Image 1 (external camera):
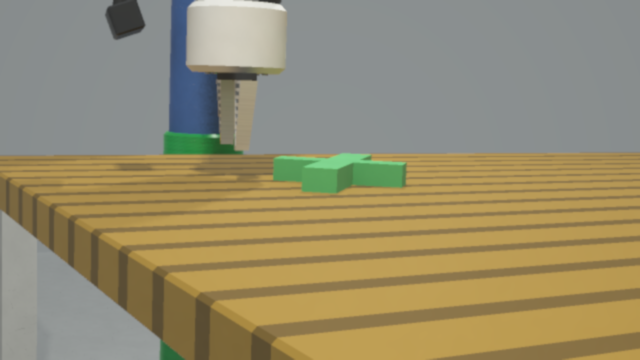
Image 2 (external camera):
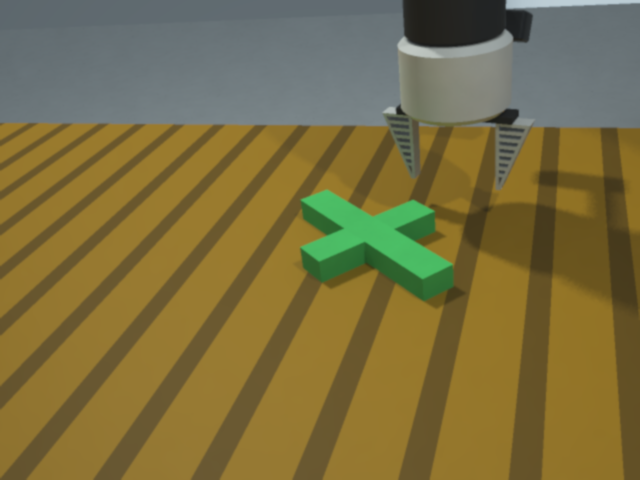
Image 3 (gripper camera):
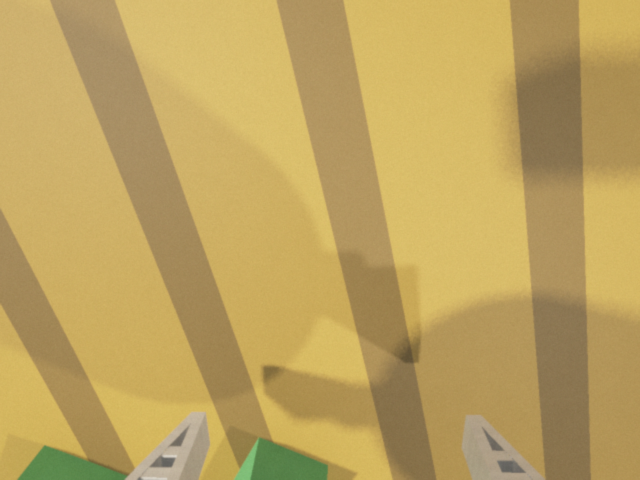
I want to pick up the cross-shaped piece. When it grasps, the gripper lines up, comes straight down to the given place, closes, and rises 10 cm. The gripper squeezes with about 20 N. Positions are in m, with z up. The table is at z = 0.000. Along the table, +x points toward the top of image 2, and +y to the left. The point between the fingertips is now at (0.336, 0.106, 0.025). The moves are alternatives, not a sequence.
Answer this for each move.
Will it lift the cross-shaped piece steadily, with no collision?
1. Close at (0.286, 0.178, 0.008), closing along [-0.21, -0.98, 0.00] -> Yes
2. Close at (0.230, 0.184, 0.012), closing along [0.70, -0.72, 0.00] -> No
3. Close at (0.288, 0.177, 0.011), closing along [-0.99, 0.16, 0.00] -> Yes
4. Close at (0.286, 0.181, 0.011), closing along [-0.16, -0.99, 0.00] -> Yes
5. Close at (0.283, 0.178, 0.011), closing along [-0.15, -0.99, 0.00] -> Yes
